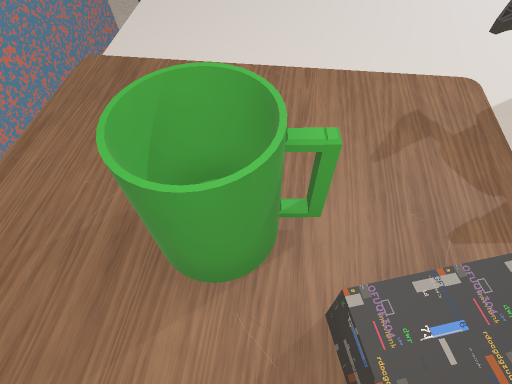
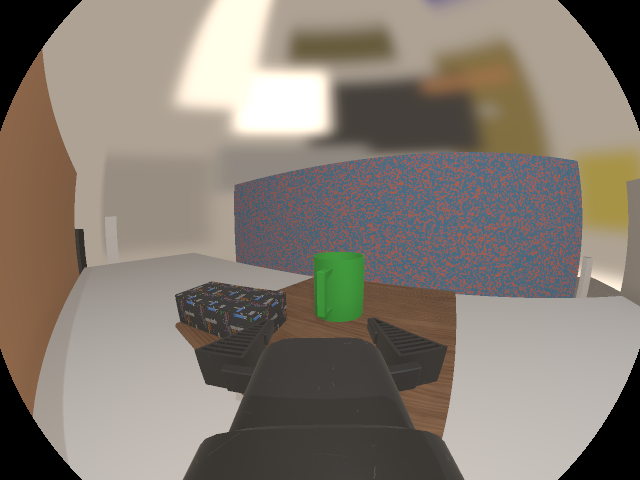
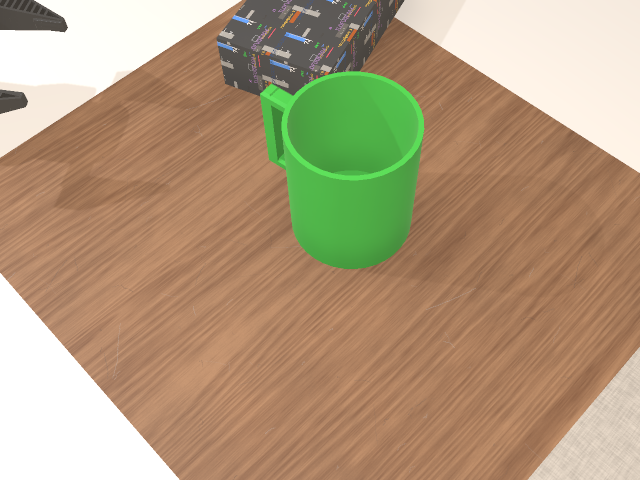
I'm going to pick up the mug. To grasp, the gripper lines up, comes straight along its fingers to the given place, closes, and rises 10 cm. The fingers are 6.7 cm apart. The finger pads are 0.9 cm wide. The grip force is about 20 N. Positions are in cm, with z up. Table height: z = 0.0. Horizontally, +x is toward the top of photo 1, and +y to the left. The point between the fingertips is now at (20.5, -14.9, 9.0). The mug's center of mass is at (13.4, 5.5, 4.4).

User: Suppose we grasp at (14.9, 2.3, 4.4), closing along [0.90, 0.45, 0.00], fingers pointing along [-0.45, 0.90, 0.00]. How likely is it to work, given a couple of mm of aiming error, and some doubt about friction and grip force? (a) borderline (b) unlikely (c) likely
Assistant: a
